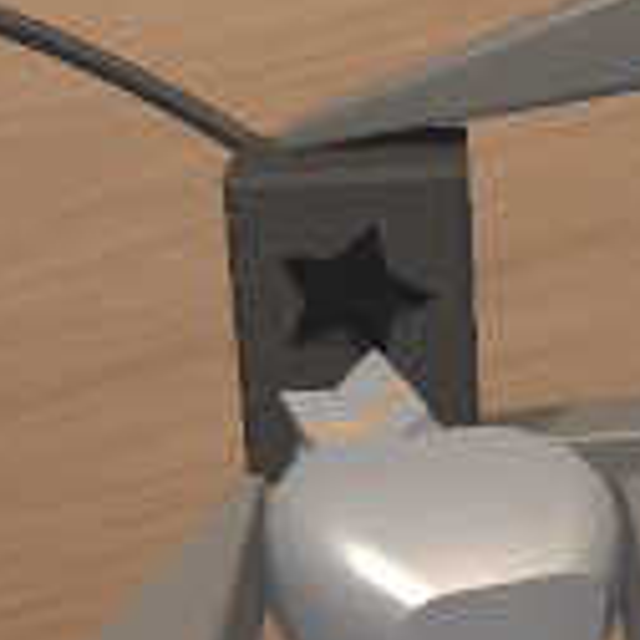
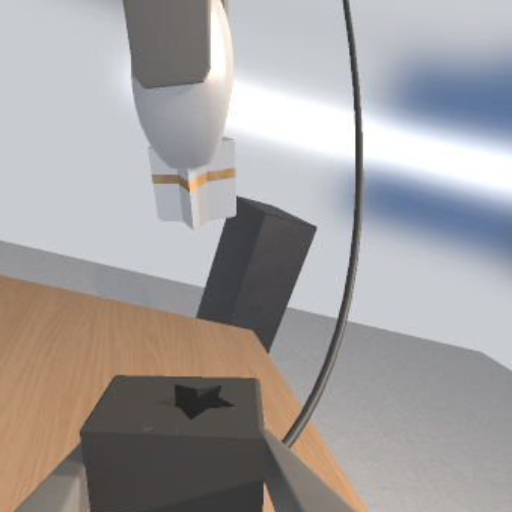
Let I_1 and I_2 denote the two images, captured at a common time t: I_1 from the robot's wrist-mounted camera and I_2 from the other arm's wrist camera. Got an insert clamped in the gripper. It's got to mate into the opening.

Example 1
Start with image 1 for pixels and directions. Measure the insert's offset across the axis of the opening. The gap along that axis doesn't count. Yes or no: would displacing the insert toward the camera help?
No

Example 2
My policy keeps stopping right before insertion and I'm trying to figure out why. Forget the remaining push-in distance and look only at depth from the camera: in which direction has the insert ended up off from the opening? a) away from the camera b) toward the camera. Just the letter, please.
b

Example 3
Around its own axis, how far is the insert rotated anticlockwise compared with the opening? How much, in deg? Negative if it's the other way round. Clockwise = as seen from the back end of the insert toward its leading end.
-2

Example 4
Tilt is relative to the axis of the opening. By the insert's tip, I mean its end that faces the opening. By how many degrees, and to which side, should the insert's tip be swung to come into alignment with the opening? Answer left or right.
20 degrees, right

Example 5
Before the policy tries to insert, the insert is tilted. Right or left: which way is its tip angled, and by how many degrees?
Left, 20 degrees
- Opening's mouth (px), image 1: x=352, y=301
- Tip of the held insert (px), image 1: x=348, y=429
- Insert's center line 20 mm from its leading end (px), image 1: x=409, y=509
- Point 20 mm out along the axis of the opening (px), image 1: x=344, y=350
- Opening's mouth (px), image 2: x=195, y=399
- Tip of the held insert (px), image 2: x=198, y=213
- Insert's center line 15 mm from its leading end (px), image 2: x=192, y=148
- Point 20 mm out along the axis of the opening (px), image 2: x=193, y=332
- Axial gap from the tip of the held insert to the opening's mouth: 51.1 mm
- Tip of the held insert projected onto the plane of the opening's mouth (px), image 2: x=201, y=403
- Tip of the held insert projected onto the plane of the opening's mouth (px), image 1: x=367, y=286

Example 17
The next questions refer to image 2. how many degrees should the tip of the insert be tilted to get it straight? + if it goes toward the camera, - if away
+20°

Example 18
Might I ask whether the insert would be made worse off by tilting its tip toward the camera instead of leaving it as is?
No

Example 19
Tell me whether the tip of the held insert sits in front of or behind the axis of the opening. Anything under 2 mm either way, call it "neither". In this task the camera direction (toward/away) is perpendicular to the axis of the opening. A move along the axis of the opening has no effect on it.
In front

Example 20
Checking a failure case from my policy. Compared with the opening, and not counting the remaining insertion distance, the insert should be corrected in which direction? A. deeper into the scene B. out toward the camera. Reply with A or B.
A
